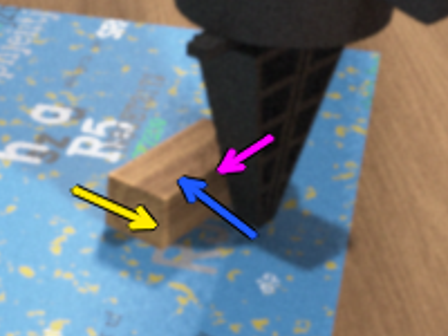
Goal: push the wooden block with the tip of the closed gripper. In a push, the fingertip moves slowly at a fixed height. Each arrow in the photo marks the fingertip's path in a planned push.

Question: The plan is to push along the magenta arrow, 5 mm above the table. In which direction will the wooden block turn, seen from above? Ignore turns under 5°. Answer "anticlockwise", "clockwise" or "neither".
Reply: neither
